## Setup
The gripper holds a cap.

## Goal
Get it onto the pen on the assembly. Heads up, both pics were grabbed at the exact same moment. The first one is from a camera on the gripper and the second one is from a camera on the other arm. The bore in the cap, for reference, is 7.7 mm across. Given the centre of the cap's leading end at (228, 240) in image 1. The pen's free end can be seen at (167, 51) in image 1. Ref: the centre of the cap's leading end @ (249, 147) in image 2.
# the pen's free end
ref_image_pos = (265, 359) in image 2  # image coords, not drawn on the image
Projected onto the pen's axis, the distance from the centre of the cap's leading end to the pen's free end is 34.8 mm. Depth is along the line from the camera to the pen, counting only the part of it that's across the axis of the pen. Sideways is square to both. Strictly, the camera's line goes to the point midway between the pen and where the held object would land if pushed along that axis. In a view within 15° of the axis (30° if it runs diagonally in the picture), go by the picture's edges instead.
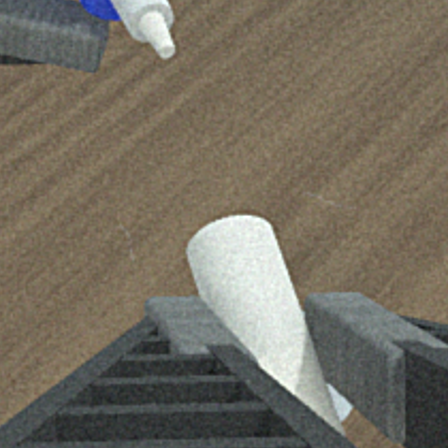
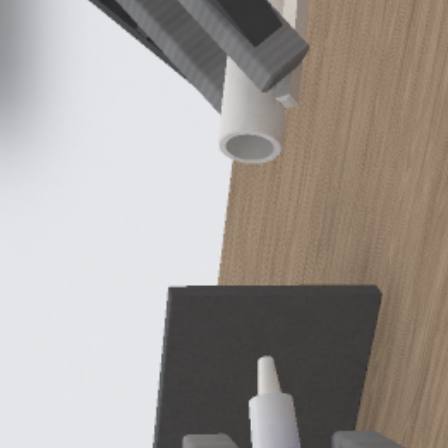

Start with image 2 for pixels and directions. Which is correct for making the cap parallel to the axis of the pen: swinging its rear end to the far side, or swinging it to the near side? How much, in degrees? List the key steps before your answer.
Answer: Leading end at (249, 147)
10 mm back along its center line: (255, 94)
If it were straight, that would be at (243, 95)
The difference has a component of 0.6 px to the near side
At about 3.64 px/mm, that's 0.6 / 3.64 = 0.2 mm
Its rear end leans asin(0.2 / 10) = 1° that way, so its leading end points to the far side
So: far side, 1°
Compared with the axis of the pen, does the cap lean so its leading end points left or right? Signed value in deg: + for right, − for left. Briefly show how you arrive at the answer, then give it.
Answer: Leading end at (249, 147)
10 mm back along its center line: (255, 94)
If it were straight, that would be at (243, 95)
The difference has a component of 11.9 px right
At about 6.27 px/mm, that's 11.9 / 6.27 = 1.9 mm
Its rear end leans asin(1.9 / 10) = 11° that way, so its leading end points left
So: -11
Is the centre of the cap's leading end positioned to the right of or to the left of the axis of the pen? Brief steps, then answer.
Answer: Leading end at (249, 147), pen at (265, 359)
Gap along the axis ≈ 34.8 mm
Pushed straight on, it lands at (274, 347)
Its miss has a component of 10.1 px right
Scale that way ≈ 6.83 px/mm
Offset = 10.1 / 6.83 = 1.5 mm
So: right
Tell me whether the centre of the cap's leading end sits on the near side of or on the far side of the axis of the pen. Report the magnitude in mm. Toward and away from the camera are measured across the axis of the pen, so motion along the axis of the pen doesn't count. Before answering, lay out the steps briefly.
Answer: Image 2: leading end at (249, 147), pen at (265, 359)
Image 1: leading end at (228, 240), pen at (167, 51)
Let g be the gap along the axis, d the offset away from image 2's camera, and s the offset to the right in image 2
s ≈ 1.5 mm
In image 2 it looks 33.6 mm out along the axis: 0.92 g - 0.39 d = 33.6
In image 1 it looks -4.1 mm across the axis (right is positive): 0.77 d - 0.64 s = -4.1
Solving: g = 34.8 mm, d = -4.1 mm
So: near side, 4.1 mm
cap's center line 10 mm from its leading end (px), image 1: (252, 311)
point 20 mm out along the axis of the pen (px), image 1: (219, 149)
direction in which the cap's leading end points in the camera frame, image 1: [-0.19, -0.80, 0.56]
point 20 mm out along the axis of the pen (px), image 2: (251, 242)
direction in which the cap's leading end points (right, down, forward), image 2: [-0.13, 0.92, -0.36]
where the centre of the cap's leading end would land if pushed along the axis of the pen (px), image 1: (135, 59)
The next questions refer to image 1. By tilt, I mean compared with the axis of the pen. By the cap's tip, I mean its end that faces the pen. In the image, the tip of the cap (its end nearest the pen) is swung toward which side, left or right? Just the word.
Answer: right
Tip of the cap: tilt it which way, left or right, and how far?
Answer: 8° to the left
